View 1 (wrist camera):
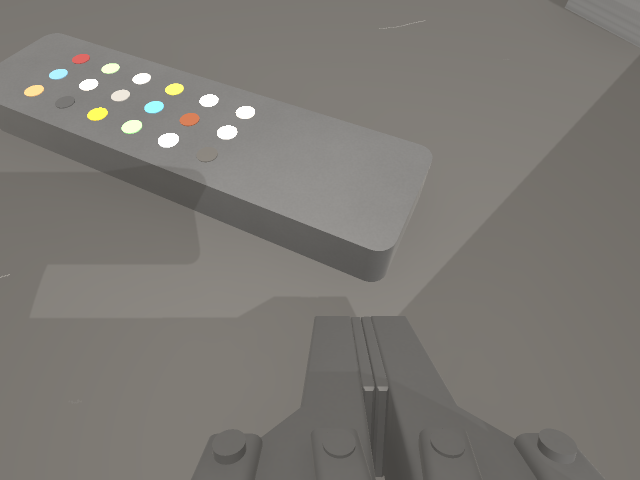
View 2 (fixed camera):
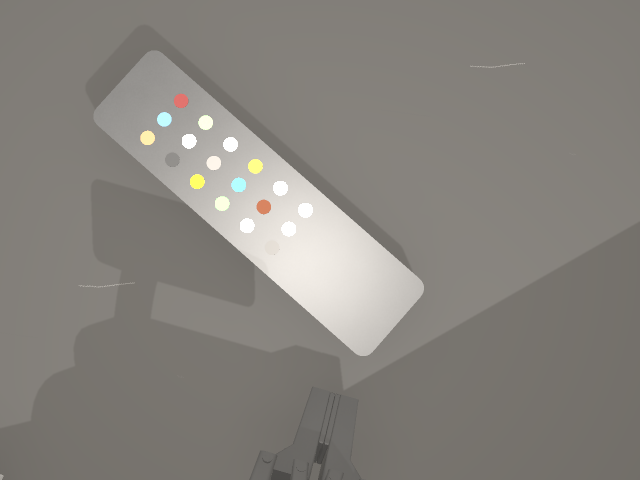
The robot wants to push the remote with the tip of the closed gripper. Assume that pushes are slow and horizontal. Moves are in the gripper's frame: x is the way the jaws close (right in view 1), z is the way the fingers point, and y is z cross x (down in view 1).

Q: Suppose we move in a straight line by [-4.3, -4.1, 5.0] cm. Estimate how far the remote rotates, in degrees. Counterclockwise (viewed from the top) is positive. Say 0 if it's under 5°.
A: 14

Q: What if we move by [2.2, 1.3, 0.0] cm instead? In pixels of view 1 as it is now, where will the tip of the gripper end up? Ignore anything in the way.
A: [441, 394]
